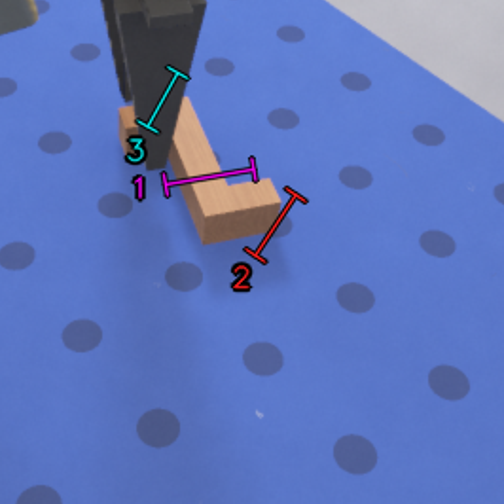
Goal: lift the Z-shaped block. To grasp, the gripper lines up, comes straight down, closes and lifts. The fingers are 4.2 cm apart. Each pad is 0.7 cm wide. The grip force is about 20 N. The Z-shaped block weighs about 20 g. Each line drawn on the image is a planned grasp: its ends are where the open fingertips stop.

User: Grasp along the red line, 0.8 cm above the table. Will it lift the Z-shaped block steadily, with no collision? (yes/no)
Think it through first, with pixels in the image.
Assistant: Open fingertips: (255, 255) and (295, 195)
Way in: clear.
The fingers overlap it by 1.1 cm from their tips.
They only catch its edge, so the first finger pushes it aside.
Answer: no
